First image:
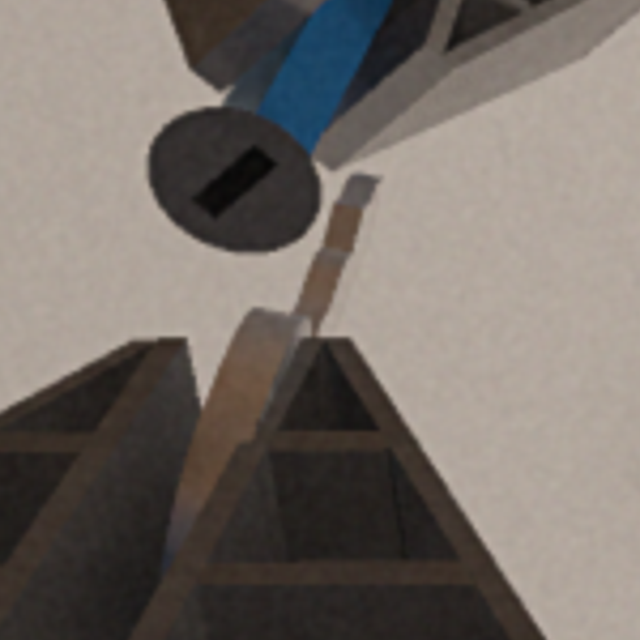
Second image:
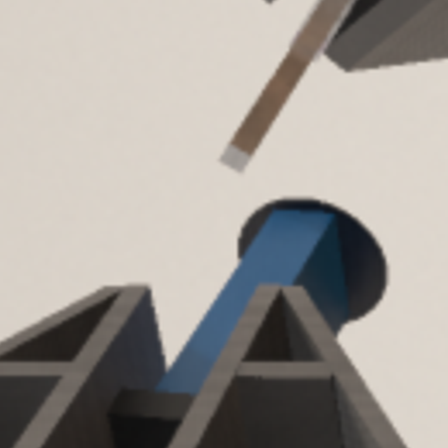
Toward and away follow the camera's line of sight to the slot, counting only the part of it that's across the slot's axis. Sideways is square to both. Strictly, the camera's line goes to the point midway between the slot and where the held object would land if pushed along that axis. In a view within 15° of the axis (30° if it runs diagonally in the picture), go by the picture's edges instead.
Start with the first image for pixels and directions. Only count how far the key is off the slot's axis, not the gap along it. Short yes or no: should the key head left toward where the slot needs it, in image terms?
Yes

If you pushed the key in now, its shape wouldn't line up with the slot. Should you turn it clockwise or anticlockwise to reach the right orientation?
Turn it clockwise.

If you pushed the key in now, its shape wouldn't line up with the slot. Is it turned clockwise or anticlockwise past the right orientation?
It's turned anticlockwise past it.

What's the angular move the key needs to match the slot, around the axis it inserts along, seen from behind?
33.8 degrees clockwise

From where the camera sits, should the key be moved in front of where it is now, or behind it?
behind

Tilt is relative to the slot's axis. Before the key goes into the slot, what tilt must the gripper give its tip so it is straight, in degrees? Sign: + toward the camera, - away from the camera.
+2.7°

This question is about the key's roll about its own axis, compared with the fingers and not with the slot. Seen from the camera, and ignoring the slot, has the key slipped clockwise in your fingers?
Yes

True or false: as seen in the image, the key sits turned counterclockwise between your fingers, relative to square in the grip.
False

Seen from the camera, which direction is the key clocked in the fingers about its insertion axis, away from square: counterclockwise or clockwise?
clockwise
